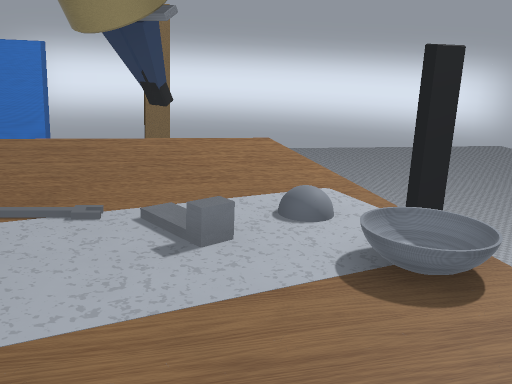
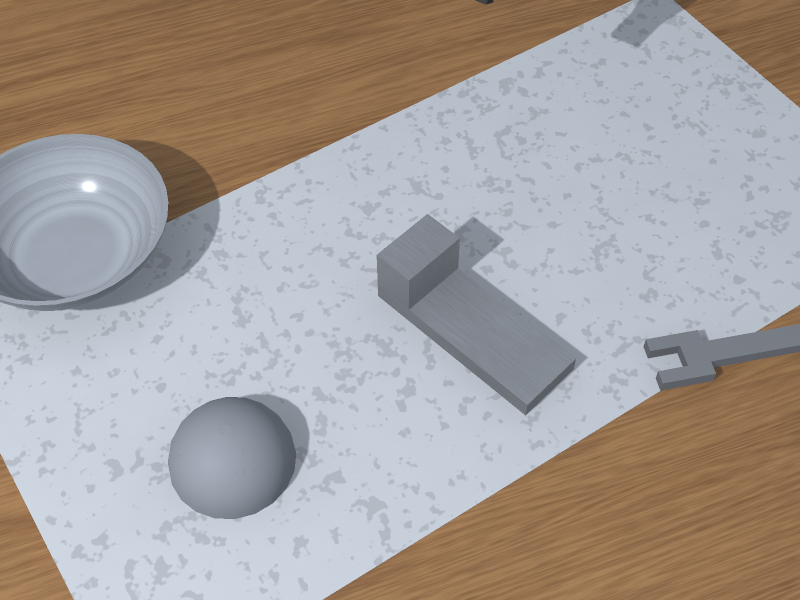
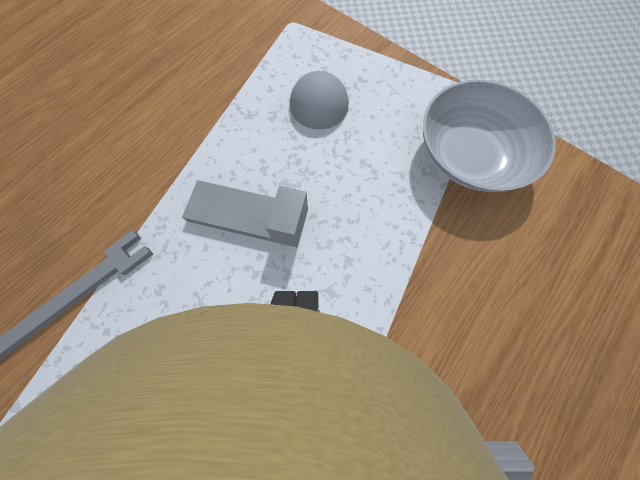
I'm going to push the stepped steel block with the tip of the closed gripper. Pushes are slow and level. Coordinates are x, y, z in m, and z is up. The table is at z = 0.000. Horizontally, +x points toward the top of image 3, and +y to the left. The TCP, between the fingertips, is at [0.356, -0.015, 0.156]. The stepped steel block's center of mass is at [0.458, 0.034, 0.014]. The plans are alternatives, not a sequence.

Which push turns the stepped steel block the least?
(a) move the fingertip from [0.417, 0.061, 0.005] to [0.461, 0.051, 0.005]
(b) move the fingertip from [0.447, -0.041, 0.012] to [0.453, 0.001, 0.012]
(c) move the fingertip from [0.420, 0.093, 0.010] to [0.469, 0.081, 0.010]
(b)
